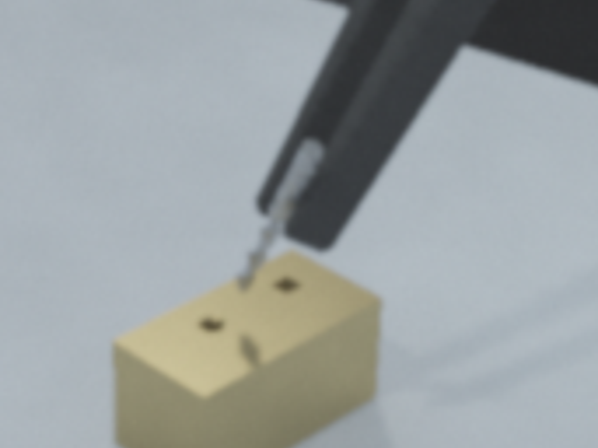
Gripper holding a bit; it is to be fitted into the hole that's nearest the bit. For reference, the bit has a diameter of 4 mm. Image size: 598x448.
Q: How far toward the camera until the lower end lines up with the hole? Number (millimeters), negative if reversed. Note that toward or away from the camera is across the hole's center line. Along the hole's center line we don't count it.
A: 3.0
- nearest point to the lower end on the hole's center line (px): [212, 292]
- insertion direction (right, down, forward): [-0.06, 0.84, 0.54]
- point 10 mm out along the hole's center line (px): [212, 282]
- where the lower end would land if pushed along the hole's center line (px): [240, 316]
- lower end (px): [241, 284]
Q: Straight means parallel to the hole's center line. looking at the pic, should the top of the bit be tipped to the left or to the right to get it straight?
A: left
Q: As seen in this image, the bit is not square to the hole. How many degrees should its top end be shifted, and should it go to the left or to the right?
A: 12 degrees, to the left
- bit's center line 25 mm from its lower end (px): [271, 228]
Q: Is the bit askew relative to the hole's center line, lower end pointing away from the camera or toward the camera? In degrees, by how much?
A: 31° away
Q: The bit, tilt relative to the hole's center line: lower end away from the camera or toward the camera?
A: away
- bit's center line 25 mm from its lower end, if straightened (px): [243, 176]
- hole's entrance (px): [212, 324]
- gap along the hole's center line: 7.7 mm
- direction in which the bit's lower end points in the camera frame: [-0.29, 0.43, 0.85]
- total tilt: 33°
